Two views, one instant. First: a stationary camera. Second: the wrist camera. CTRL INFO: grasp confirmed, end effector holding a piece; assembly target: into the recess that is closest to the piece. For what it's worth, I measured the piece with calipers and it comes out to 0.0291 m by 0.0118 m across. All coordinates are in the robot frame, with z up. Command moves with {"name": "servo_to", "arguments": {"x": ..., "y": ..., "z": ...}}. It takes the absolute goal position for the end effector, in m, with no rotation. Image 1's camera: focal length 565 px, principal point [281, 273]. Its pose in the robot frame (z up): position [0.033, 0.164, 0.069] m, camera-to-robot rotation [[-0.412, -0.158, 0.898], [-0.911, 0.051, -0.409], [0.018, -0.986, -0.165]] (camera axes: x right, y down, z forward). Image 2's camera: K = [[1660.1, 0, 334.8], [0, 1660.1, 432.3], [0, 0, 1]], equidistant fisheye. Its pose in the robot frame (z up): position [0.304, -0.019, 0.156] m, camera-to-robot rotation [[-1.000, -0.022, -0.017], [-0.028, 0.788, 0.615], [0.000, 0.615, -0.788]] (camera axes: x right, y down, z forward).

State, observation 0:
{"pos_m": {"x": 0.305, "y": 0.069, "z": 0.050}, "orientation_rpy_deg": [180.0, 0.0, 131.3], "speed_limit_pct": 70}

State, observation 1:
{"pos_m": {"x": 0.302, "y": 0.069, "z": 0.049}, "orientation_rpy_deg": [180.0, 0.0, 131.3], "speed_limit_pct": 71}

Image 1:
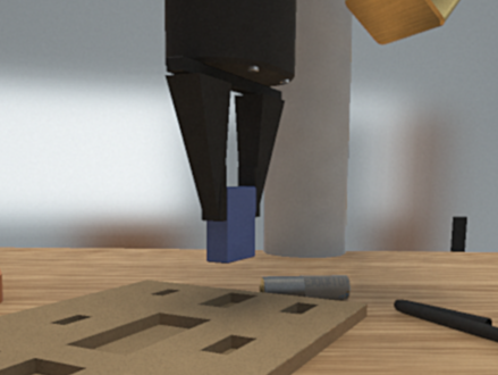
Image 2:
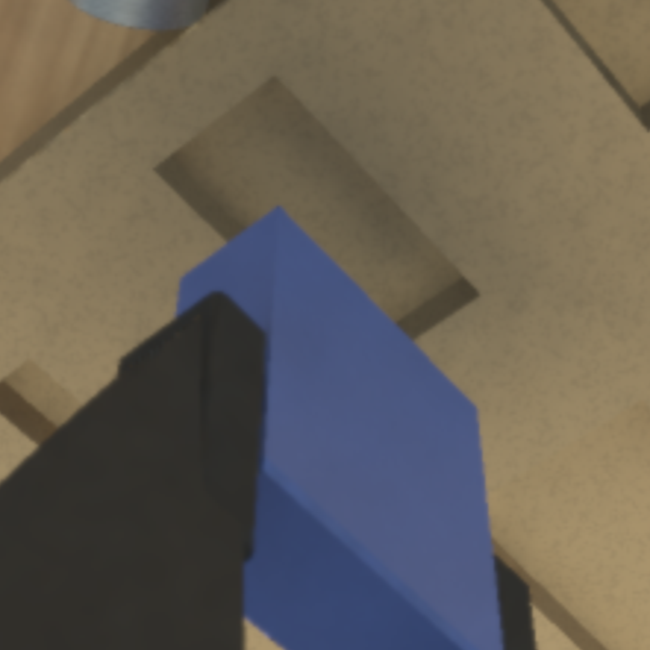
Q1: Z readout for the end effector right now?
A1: 0.049 m
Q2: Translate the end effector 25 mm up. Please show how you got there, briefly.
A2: Now at {"x": 0.302, "y": 0.069, "z": 0.049}
Move by {"x": 0.000, "y": 0.000, "z": 0.025}
x: 0.302 + 0.000 = 0.302
y: 0.069 + 0.000 = 0.069
z: 0.049 + 0.025 = 0.074
Answer: {"name": "servo_to", "arguments": {"x": 0.302, "y": 0.069, "z": 0.074}}
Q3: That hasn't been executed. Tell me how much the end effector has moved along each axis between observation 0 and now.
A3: {"x": -0.003, "y": 0.000, "z": -0.001}
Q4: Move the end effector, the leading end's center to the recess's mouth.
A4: {"name": "servo_to", "arguments": {"x": 0.303, "y": 0.070, "z": 0.028}}
